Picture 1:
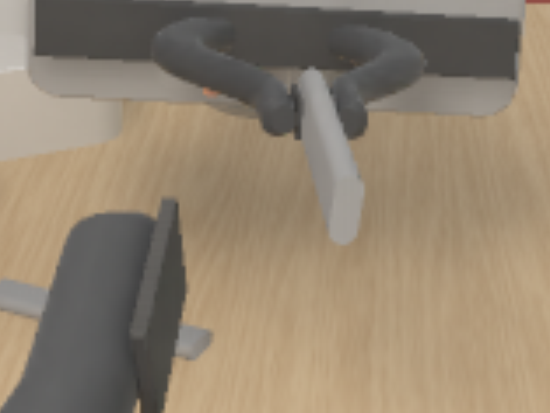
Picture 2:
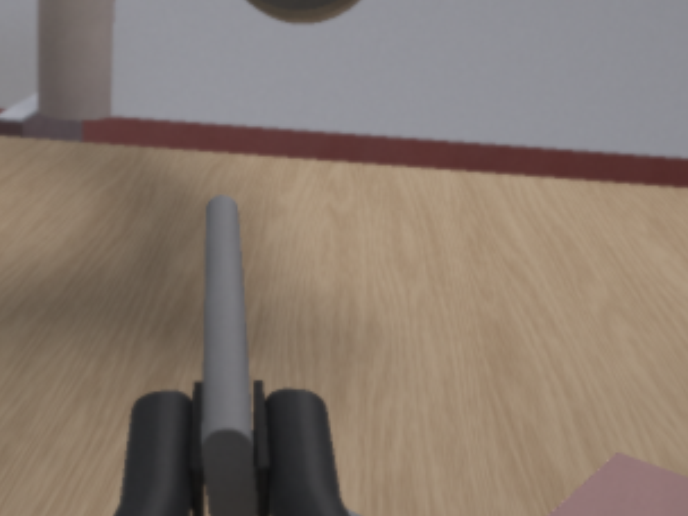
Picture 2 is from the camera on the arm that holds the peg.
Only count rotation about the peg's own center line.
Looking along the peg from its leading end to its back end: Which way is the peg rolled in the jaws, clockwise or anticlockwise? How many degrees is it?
clockwise, 4 deg
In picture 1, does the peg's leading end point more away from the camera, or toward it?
toward
